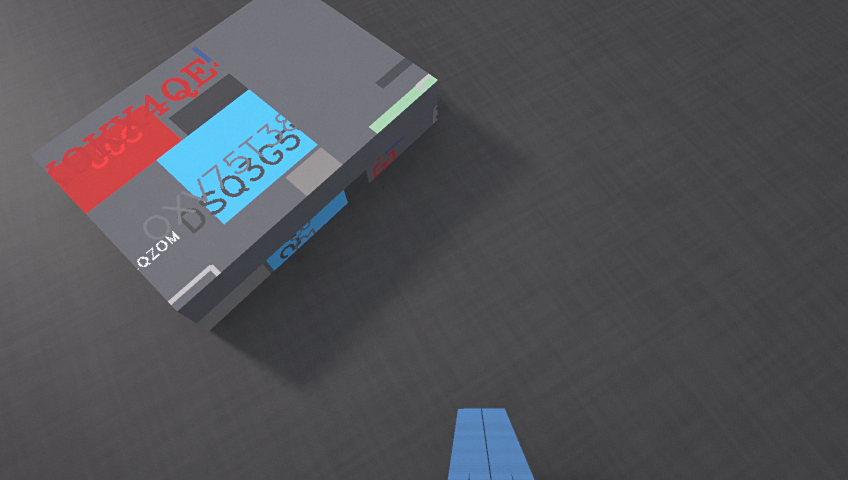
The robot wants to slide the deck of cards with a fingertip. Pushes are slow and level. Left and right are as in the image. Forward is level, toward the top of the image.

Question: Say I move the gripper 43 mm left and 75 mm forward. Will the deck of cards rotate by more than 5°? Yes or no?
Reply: Yes

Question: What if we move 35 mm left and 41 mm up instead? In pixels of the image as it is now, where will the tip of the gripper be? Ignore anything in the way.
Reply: [226, 387]

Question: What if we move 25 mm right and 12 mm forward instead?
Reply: [598, 354]

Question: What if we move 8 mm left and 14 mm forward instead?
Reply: [440, 346]

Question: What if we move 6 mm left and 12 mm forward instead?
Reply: [448, 356]
